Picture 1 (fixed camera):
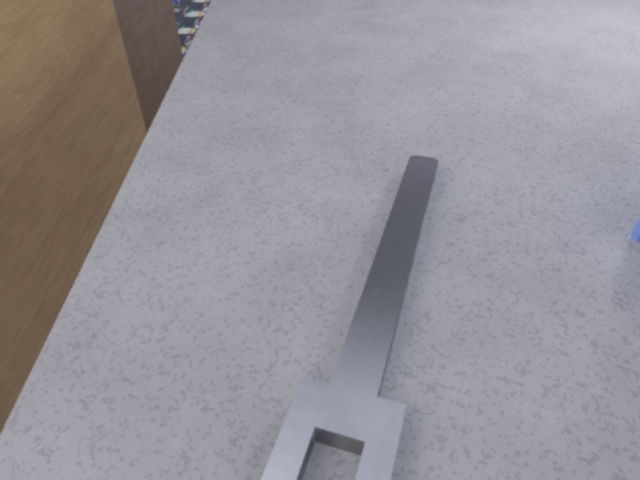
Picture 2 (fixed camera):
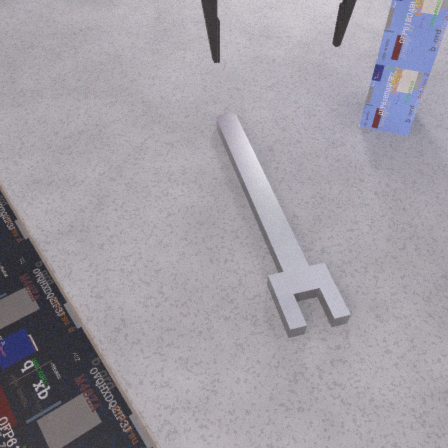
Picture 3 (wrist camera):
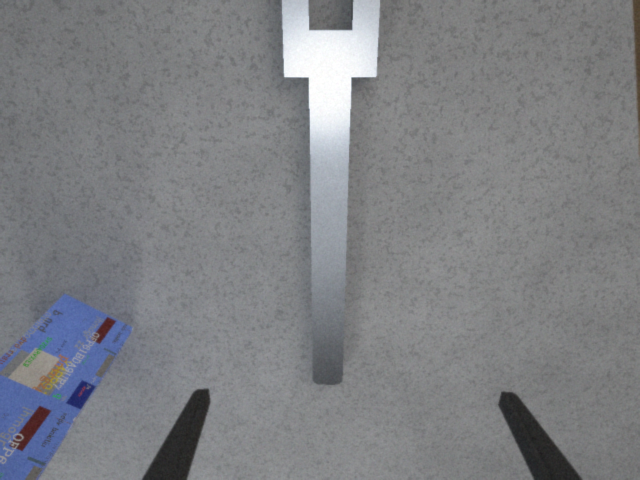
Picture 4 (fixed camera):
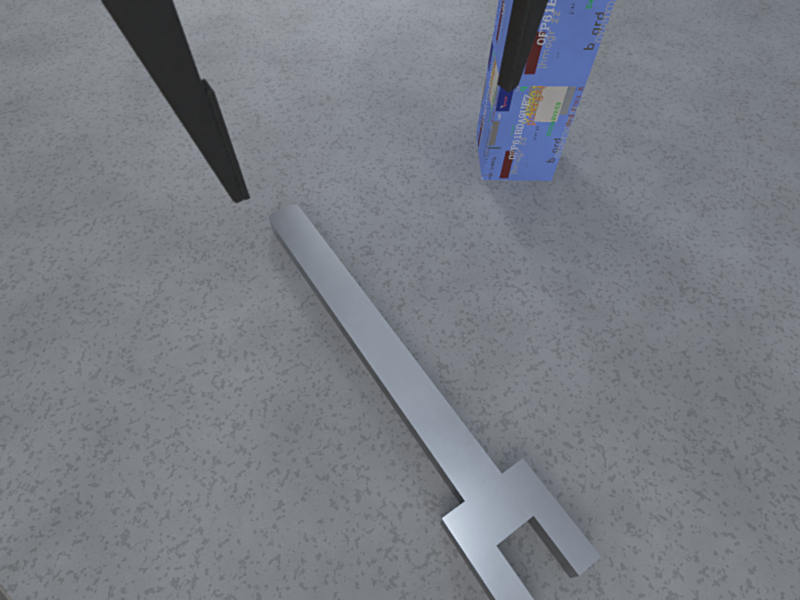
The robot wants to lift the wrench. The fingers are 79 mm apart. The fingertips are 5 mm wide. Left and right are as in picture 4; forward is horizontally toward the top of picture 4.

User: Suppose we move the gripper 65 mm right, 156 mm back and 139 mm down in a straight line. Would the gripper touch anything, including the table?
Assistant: No
